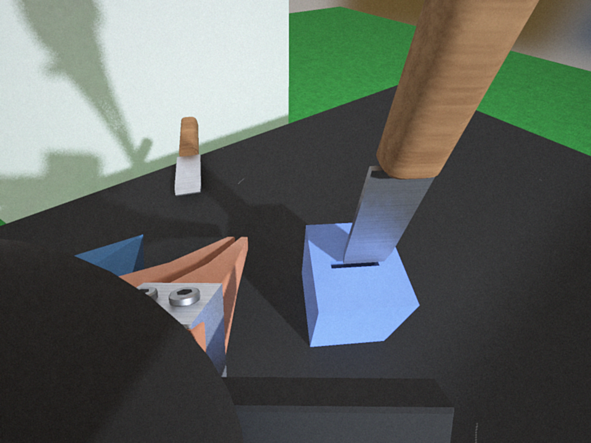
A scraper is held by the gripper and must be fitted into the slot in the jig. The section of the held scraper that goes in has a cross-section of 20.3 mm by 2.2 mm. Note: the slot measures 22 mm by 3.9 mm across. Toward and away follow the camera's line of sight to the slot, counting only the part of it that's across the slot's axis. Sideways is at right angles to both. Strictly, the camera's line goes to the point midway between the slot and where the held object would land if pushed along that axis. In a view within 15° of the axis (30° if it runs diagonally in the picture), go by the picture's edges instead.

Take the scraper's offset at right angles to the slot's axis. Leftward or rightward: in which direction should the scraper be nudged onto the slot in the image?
Leftward

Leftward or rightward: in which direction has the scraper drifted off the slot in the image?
Rightward
